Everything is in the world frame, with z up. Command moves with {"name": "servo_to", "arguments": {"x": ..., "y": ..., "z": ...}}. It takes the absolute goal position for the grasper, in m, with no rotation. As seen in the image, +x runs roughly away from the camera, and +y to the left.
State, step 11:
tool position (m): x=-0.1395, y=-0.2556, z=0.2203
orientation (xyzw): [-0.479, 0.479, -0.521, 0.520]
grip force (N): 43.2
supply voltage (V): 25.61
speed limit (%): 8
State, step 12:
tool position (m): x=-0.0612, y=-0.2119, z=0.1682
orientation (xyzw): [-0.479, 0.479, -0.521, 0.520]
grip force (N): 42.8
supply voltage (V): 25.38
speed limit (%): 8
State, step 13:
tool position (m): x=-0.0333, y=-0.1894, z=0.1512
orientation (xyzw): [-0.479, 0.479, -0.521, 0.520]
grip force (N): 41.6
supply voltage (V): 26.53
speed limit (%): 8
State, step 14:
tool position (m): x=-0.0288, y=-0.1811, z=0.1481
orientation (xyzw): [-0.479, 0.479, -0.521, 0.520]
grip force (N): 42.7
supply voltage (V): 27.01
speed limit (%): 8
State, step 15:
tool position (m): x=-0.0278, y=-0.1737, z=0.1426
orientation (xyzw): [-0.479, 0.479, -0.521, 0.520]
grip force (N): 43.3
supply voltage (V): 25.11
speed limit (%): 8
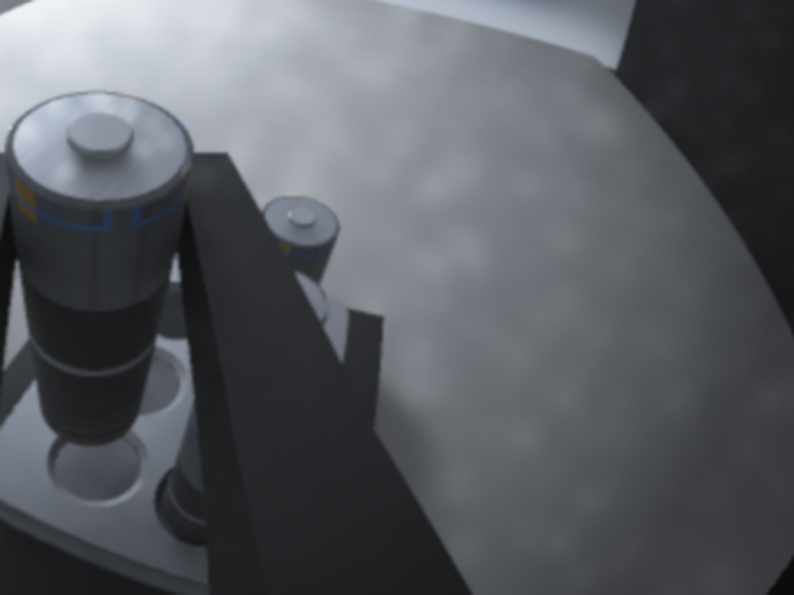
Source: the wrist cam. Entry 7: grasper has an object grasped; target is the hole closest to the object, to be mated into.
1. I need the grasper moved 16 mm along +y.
{"name": "servo_to", "arguments": {"x": -0.0278, "y": -0.1577, "z": 0.1426}}
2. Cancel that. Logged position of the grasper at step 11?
x=-0.1395, y=-0.2556, z=0.2203
